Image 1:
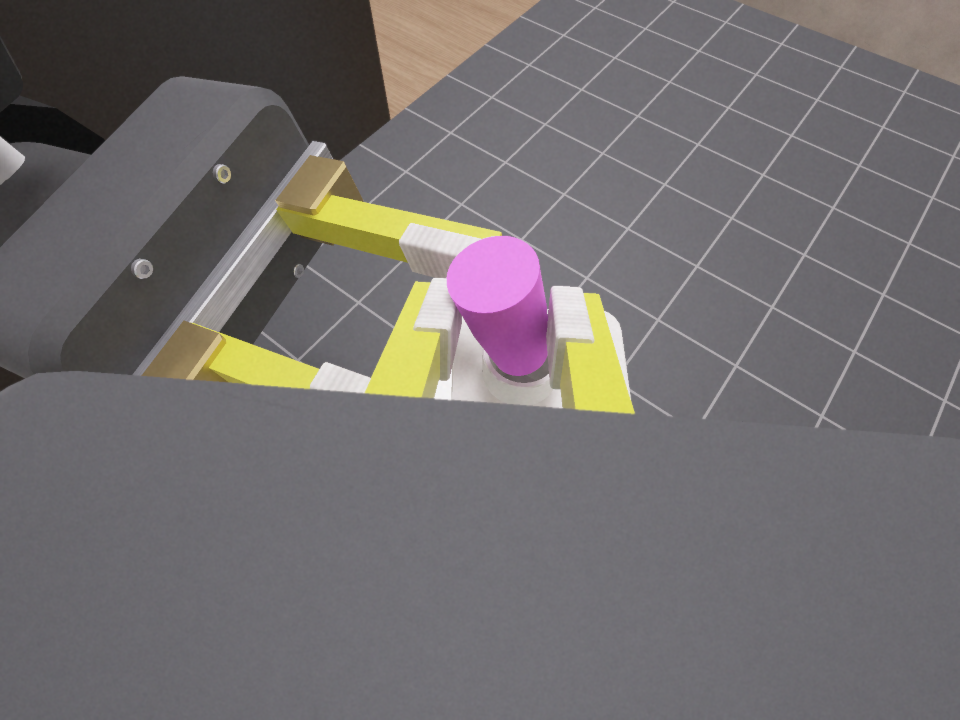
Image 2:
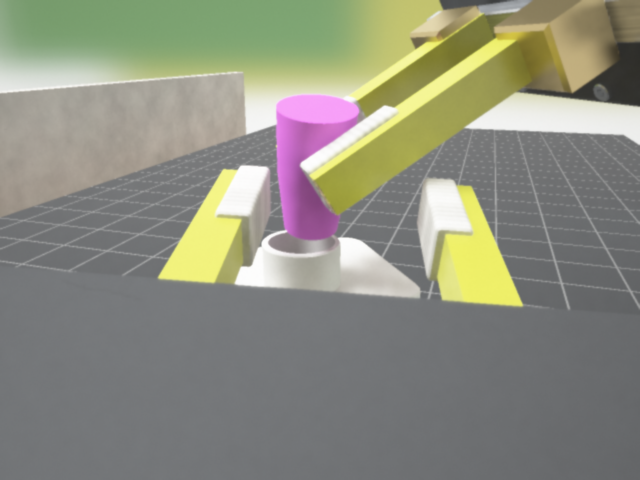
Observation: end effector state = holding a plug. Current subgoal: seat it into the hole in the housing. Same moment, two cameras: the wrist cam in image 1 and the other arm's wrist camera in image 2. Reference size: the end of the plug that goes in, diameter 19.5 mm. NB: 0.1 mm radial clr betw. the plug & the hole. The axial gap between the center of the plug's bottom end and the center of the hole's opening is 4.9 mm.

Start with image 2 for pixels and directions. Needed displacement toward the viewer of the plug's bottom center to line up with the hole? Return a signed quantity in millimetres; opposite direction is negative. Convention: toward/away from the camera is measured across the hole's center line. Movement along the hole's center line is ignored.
-0.3
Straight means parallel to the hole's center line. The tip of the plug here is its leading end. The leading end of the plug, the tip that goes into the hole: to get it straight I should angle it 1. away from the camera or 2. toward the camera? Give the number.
2
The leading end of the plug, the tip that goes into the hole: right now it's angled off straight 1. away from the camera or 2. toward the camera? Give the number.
1
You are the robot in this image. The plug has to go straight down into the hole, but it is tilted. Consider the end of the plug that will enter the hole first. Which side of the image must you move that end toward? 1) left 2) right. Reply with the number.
2
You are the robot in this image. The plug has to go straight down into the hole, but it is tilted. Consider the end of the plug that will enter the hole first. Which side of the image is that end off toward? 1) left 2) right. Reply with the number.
1
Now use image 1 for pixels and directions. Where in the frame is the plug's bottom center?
(520, 350)
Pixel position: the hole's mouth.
(523, 351)
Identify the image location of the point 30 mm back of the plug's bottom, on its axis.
(496, 285)
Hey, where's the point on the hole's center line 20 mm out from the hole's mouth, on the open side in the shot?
(528, 313)
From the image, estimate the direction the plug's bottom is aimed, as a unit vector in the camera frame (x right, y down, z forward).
[0.24, 0.47, 0.85]
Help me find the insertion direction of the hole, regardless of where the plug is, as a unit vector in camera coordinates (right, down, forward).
[0.00, 0.46, 0.89]
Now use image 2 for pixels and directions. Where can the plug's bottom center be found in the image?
(310, 225)
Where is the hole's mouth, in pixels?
(301, 241)
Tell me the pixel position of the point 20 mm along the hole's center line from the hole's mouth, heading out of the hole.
(300, 173)
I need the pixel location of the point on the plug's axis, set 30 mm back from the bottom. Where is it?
(316, 126)
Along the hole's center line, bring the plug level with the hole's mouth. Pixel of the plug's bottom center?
(310, 241)
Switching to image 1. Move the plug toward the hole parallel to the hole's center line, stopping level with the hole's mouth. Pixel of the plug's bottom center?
(519, 359)
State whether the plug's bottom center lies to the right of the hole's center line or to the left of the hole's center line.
Left
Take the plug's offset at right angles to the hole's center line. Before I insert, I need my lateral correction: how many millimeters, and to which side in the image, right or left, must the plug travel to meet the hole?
0.7 mm, right
